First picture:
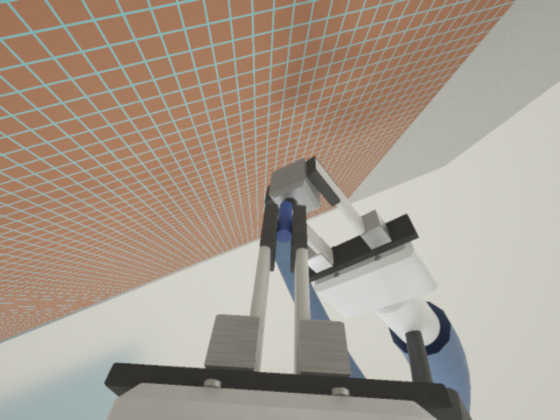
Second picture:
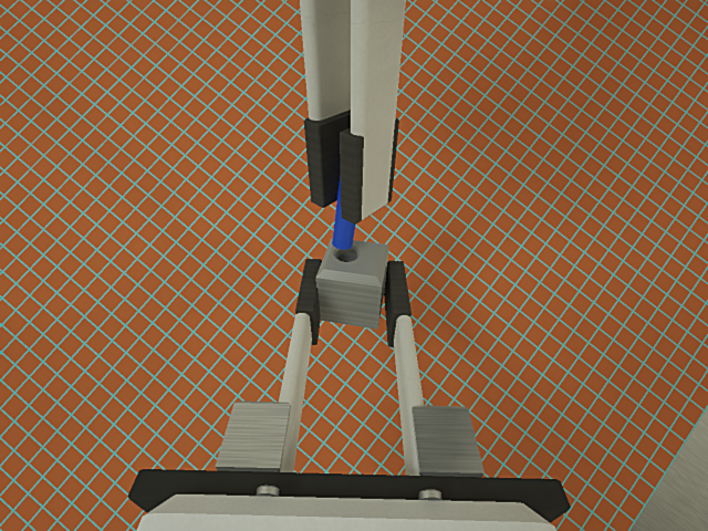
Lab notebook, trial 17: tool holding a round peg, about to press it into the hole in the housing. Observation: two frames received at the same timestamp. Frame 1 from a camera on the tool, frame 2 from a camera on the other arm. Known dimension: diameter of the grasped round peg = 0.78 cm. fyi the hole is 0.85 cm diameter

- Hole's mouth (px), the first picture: (289, 203)
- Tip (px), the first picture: (285, 206)
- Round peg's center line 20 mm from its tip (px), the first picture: (284, 224)
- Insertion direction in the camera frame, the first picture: [0.05, -0.65, 0.76]
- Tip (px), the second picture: (342, 244)
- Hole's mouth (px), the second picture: (346, 253)
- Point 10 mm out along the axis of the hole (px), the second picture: (346, 232)
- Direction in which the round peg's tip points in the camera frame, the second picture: [-0.14, 0.83, 0.54]
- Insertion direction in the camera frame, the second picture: [-0.01, 0.74, 0.68]
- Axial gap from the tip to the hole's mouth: 3.1 mm
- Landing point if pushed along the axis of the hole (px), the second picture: (342, 250)
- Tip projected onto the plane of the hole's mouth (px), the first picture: (286, 203)

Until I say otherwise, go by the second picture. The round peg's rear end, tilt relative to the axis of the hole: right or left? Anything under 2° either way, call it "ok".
Right

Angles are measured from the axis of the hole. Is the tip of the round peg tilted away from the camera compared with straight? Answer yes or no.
no
